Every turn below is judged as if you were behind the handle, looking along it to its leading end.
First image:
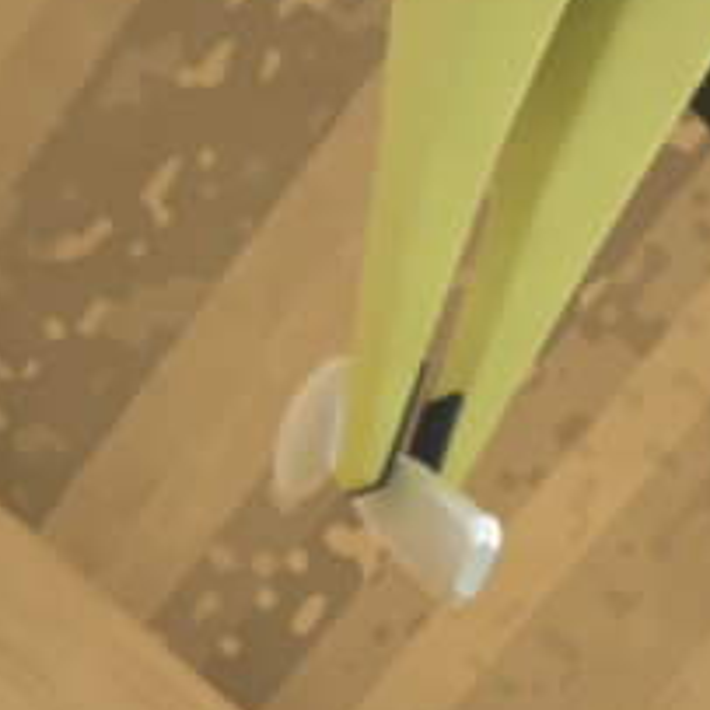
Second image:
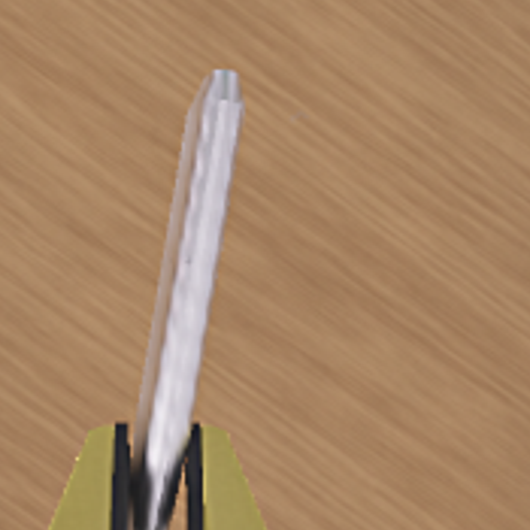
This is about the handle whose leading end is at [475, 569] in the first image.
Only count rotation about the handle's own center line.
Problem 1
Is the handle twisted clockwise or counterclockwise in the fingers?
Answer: Clockwise
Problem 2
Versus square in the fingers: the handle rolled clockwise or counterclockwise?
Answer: Clockwise
